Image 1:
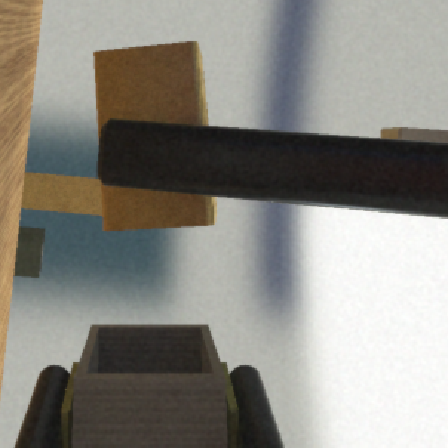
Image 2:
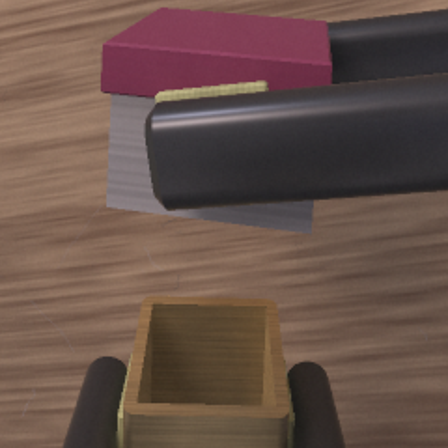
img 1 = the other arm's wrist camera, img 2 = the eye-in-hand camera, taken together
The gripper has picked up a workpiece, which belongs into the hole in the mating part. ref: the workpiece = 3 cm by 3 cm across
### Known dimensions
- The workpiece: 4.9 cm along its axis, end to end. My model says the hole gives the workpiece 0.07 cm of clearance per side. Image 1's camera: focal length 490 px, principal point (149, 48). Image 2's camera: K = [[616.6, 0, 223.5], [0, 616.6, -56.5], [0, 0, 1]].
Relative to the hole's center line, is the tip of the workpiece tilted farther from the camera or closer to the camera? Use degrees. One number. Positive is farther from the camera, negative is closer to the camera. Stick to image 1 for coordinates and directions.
1
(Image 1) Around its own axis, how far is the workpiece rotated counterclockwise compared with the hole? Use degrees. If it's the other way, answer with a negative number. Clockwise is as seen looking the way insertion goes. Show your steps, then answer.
Across its tip, its midline runs from (114, 221) to (216, 216)
Matched to the hole, that would run from (112, 222) to (215, 214)
So it's rolled about 9° clockwise
So: -9
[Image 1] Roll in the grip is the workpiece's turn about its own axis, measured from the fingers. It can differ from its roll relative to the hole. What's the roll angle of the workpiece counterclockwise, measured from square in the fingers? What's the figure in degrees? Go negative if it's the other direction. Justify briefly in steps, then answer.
Across its tip, its midline runs from (114, 221) to (216, 216)
Square in the fingers, that would run from (114, 221) to (216, 216)
So it's rolled about 0°
So: 0
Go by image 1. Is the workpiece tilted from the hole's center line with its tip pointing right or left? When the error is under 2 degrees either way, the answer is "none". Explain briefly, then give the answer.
Tip at (164, 218)
30 mm back along its center line: (156, 115)
If it were straight, that would be at (163, 115)
The difference has a component of 7.4 px left
At about 3.3 px/mm, that's 7.4 / 3.3 = 2.2 mm
Its rear end leans asin(2.2 / 30) = 4° that way, so its tip points right
So: Right
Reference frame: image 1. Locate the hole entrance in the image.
(149, 347)
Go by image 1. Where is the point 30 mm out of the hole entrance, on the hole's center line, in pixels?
(149, 233)
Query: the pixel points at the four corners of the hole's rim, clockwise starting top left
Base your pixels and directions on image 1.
(98, 327), (200, 327), (213, 373), (85, 373)
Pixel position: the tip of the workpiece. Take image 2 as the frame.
(208, 349)
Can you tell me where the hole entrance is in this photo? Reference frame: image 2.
(221, 175)
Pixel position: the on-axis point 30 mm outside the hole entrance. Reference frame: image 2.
(213, 316)
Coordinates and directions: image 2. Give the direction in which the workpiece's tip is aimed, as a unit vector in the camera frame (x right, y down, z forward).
[0.03, -0.99, -0.13]
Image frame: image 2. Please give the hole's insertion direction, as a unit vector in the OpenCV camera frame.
[0.06, -1.00, -0.06]
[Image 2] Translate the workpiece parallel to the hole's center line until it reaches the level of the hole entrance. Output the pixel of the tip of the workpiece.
(217, 184)
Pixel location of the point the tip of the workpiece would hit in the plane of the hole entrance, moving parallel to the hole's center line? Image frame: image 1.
(165, 347)
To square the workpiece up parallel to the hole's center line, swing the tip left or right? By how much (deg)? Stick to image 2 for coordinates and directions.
1 degree right
